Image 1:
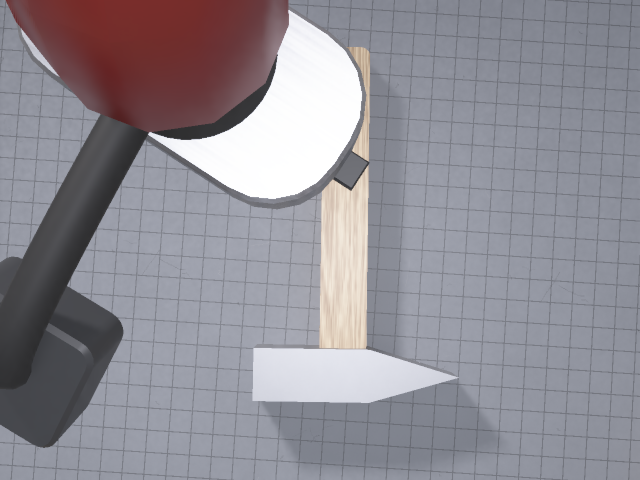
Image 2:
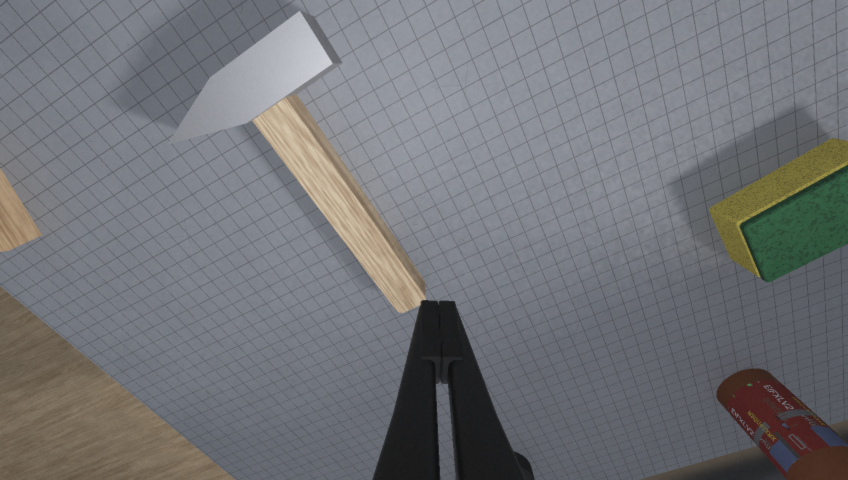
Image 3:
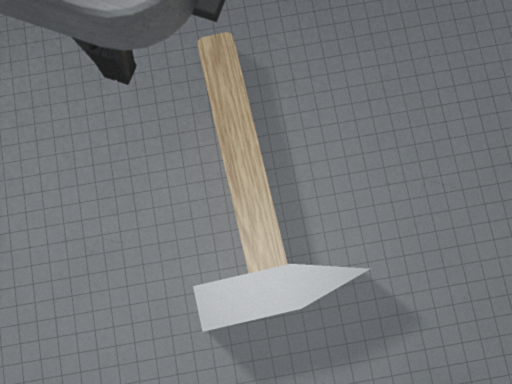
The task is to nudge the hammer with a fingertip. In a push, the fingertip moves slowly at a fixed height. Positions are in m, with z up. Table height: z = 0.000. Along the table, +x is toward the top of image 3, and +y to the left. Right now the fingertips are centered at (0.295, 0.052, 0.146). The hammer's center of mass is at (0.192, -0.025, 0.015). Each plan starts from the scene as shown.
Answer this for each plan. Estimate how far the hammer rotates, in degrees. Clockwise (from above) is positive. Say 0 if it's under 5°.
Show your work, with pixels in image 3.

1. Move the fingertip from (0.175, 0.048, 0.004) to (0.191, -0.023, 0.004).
Center of mass: (264, 280)
Path: (164, 304) to (262, 281)
The line of the push goes through the center of mass.
That leaves almost no lever to turn it.
Answer: 0

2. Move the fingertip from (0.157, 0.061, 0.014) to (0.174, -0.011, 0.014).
Center of mass: (264, 280)
Path: (142, 331) to (245, 307)
Looking along the push, its line passes 0.015 m right of the center of mass.
Pushing on the right turns it counterclockwise.
Answer: -15

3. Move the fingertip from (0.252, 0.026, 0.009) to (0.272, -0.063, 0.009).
Center of mass: (264, 280)
Path: (195, 199) to (315, 171)
Looking along the push, its line passes 0.069 m left of the center of mass.
Pushing on the left turns it clockwise.
Answer: 45

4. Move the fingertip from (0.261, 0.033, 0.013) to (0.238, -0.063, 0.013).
Center of mass: (264, 280)
Path: (186, 185) to (317, 216)
Looking along the push, its line passes 0.053 m left of the center of mass.
Pushing on the left turns it clockwise.
Answer: 53

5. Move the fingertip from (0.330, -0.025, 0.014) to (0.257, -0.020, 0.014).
Center of mass: (264, 280)
Path: (264, 95) to (258, 190)
Looking along the push, its line passes 0.008 m right of the center of mass.
Pushing on the right turns it counterclockwise.
Answer: -12
